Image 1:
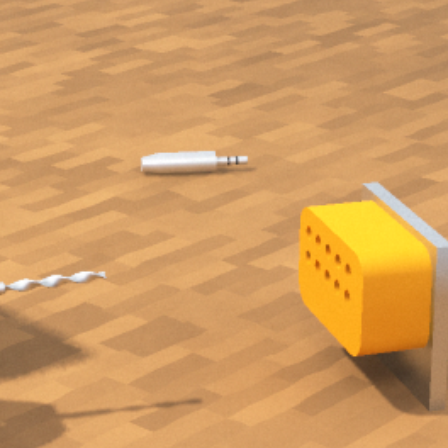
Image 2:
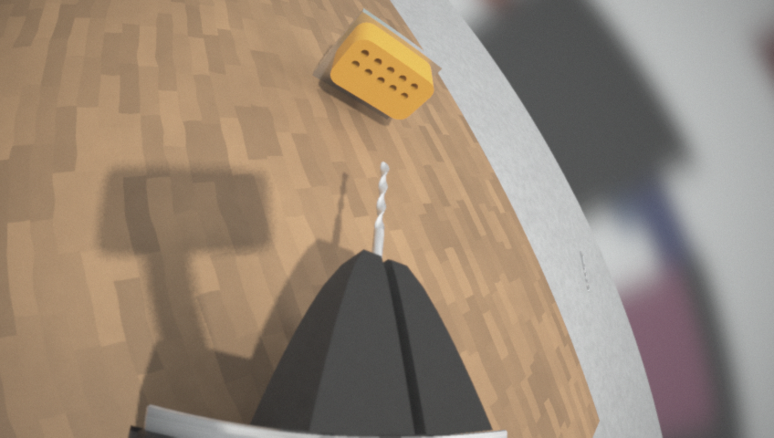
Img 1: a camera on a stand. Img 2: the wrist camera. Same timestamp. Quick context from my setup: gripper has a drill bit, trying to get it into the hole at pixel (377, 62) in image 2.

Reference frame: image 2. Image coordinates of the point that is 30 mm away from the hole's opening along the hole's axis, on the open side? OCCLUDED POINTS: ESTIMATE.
(375,93)
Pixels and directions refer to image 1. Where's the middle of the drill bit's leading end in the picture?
(104,274)
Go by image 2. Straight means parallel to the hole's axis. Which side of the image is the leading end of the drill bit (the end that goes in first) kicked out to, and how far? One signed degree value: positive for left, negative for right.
-2°
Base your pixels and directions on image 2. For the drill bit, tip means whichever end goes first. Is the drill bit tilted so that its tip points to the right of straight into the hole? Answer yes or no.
yes
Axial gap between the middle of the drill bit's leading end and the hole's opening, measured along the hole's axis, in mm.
71.7 mm
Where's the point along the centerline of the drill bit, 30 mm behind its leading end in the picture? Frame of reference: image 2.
(379,228)
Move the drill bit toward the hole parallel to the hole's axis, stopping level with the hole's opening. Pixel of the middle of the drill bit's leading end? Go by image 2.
(387,69)
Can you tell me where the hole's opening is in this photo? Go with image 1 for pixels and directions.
(318,242)
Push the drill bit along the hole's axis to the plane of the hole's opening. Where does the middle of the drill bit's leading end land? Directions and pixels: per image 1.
(326,251)
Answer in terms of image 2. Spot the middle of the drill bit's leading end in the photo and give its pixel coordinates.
(385,164)
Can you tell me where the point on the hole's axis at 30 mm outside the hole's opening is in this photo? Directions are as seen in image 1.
(228,251)
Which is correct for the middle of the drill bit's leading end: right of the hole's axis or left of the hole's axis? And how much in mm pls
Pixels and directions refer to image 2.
Right, 5.6 mm
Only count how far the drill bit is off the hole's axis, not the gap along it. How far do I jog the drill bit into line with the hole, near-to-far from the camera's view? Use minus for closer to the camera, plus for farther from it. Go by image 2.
-4.5 mm
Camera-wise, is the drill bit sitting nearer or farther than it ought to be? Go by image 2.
farther
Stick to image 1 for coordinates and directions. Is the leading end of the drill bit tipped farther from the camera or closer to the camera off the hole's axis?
Closer
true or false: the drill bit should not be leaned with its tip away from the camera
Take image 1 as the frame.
false
